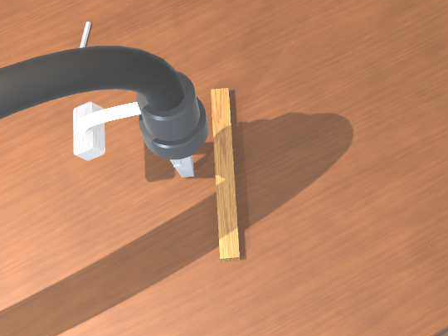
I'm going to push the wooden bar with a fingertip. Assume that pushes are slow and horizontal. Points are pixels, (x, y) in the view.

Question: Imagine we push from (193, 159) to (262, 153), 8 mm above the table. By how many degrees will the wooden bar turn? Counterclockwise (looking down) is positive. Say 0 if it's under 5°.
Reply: -32
